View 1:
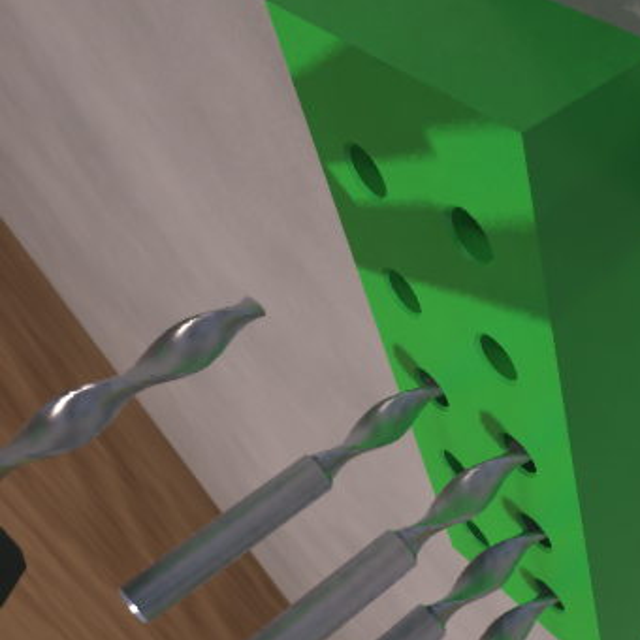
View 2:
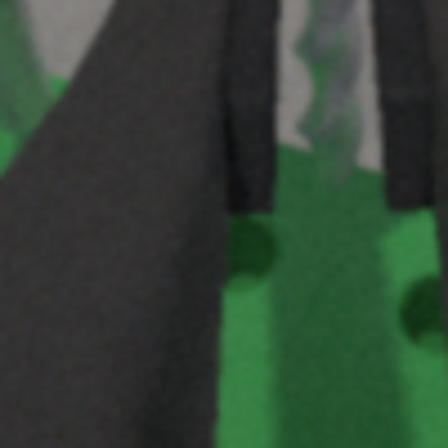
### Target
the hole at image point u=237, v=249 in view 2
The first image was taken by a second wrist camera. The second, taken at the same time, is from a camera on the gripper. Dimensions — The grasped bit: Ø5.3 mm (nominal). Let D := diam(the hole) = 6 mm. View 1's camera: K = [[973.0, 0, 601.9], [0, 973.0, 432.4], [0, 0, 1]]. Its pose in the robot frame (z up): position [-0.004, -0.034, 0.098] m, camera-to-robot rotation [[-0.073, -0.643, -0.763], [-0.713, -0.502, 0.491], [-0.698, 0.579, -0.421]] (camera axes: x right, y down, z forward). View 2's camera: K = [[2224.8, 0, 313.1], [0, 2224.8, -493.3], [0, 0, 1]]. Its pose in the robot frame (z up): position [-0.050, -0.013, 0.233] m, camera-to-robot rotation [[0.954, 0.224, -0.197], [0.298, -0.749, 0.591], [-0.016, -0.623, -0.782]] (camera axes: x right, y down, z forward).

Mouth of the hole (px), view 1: (401, 293)
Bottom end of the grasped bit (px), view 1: (254, 306)
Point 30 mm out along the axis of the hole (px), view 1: (174, 444)
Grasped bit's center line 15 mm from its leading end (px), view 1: (127, 385)
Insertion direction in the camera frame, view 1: [0.70, -0.58, 0.42]
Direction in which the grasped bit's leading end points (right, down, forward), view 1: [0.70, -0.58, 0.42]
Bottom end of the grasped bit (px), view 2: (329, 159)
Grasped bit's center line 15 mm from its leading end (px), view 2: (326, 74)
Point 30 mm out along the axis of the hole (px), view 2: (218, 92)
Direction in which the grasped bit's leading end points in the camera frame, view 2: [0.02, 0.62, 0.78]
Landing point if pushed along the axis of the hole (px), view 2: (331, 234)
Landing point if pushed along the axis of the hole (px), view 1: (369, 235)

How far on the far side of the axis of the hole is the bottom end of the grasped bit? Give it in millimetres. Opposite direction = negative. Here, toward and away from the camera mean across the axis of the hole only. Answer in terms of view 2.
0.6

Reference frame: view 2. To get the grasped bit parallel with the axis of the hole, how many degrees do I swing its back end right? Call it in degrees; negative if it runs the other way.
0

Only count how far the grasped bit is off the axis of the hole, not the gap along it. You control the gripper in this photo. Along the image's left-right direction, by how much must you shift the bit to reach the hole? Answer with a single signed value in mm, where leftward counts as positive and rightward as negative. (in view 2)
+7.6 mm
